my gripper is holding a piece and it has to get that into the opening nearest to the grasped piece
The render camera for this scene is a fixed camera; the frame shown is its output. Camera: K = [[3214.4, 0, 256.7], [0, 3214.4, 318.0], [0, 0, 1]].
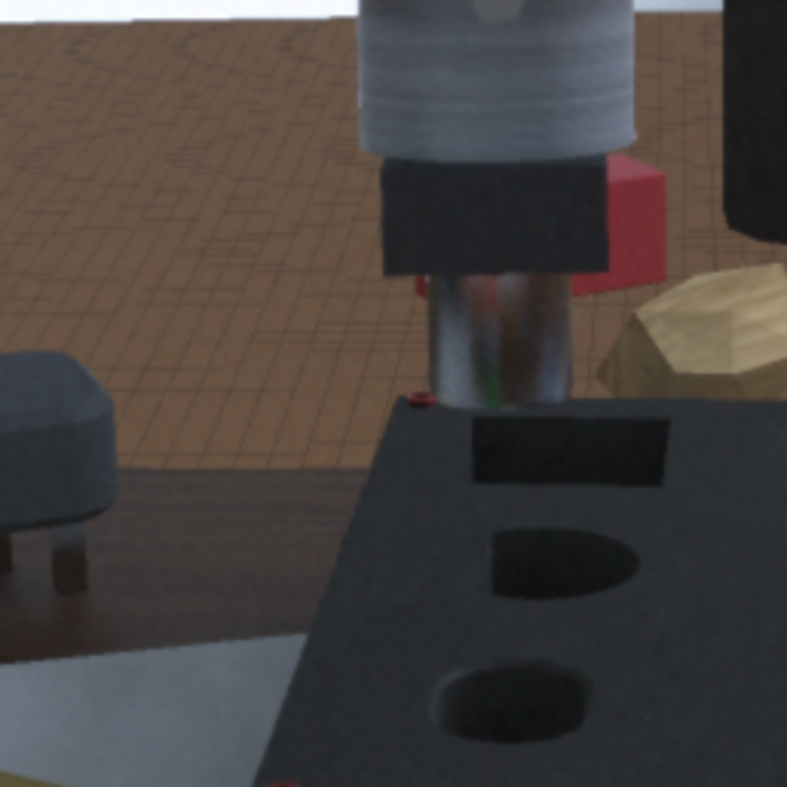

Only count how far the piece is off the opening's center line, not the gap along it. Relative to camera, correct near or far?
Near
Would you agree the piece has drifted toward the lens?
No
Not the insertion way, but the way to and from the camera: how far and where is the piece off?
3 mm too far from the camera
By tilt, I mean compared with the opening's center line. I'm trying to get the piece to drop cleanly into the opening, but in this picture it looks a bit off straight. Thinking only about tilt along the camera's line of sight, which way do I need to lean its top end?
Toward the camera
